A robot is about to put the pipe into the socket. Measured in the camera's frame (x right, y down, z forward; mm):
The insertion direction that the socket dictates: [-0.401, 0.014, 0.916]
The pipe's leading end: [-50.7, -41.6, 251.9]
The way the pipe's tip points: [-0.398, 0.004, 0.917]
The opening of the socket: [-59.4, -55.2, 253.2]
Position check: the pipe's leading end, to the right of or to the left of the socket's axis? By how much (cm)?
0.75 cm right

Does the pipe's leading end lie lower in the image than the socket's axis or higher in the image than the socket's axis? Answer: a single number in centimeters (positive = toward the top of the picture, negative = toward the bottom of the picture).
-1.36

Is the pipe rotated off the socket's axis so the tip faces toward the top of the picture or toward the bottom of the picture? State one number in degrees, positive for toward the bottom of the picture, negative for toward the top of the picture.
-1

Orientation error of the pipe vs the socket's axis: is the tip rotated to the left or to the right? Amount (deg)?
0°
